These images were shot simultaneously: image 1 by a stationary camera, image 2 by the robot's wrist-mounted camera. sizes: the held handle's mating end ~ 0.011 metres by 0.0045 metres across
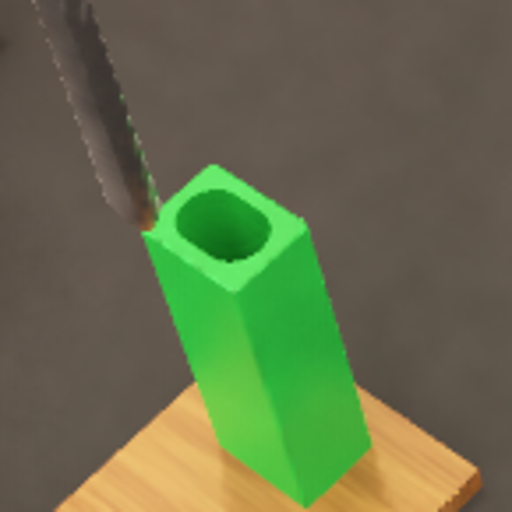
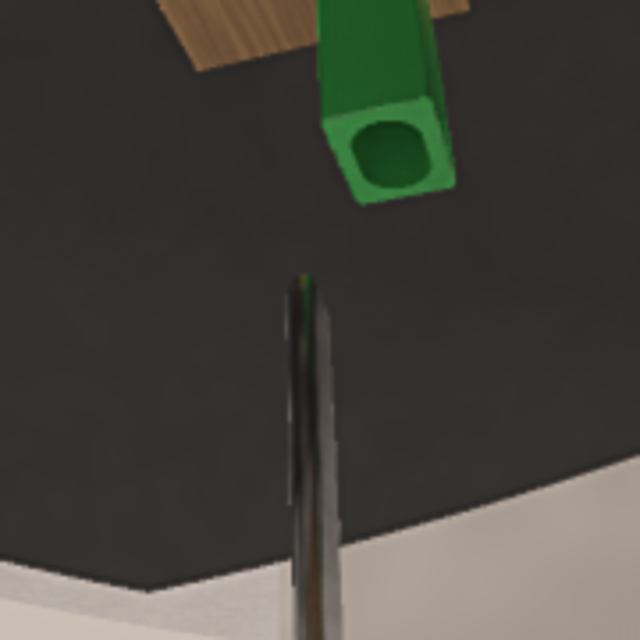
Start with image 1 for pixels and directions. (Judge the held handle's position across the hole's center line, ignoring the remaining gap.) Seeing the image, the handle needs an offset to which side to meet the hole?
The right
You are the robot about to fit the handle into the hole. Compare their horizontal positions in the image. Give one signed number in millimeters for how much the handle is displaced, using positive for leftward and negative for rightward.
+12.1 mm
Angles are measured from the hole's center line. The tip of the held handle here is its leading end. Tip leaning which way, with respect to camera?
Toward the camera.
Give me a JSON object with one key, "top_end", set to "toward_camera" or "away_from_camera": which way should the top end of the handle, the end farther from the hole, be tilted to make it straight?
{"top_end": "toward_camera"}
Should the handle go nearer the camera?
No
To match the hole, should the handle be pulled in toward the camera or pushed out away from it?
Pushed out
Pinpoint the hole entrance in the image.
[222, 225]
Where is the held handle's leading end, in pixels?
[139, 220]
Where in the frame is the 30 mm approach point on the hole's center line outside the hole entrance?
[181, 101]
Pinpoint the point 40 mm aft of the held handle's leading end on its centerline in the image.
[73, 34]
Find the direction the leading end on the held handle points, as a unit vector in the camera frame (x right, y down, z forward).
[0.17, 0.79, 0.58]
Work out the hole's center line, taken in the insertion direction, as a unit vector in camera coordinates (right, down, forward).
[0.16, 0.77, 0.62]
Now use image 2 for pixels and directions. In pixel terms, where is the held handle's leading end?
[307, 285]
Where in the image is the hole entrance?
[391, 156]
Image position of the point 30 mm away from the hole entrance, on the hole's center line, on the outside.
[406, 323]
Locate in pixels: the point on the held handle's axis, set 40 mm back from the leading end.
[315, 534]
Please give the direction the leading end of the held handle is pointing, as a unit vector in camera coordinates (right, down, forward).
[-0.02, -0.80, 0.60]
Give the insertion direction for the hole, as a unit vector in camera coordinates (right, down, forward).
[-0.01, -0.82, 0.57]
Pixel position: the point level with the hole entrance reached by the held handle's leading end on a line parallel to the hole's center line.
[304, 186]
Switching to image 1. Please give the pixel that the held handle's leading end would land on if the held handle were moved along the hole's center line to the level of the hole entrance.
[167, 297]
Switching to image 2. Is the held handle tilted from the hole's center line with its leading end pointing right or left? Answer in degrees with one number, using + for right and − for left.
-0.8
